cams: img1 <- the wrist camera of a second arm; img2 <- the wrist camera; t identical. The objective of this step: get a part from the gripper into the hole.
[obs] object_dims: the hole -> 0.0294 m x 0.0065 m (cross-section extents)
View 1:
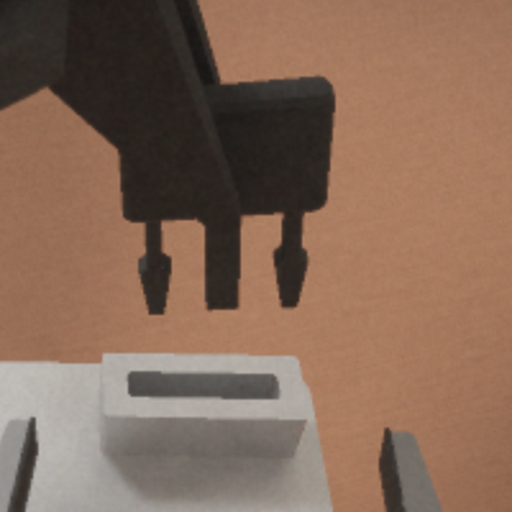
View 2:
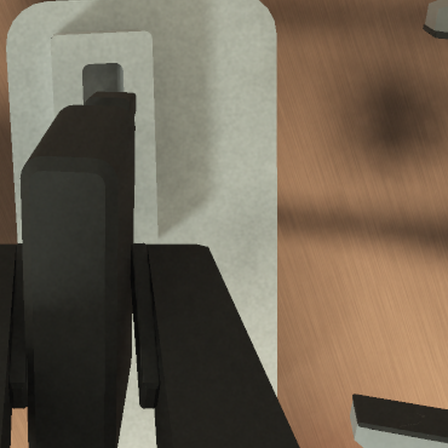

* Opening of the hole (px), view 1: (203, 385)
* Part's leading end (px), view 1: (221, 302)
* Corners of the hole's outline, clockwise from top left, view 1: (126, 371), (277, 373), (281, 399), (128, 397)
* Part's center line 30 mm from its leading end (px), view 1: (222, 146)
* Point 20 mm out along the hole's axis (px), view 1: (219, 313)
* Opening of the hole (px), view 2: (105, 155)
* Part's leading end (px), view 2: (114, 185)
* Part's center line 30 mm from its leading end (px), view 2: (82, 287)
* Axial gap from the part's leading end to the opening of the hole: 23 mm
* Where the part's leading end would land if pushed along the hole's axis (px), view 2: (105, 155)
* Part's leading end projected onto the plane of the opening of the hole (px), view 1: (203, 385)
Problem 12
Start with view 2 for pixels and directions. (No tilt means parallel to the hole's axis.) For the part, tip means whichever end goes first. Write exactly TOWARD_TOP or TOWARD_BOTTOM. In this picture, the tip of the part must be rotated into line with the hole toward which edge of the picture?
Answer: TOWARD_BOTTOM
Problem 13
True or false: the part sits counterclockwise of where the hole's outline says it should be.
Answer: False.
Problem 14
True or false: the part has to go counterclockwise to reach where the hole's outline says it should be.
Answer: True.
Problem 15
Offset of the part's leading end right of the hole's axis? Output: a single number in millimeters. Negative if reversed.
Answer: 0
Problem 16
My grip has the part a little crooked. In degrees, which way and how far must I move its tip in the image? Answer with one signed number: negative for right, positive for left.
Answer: 9°
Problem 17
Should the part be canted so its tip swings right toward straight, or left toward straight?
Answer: Left
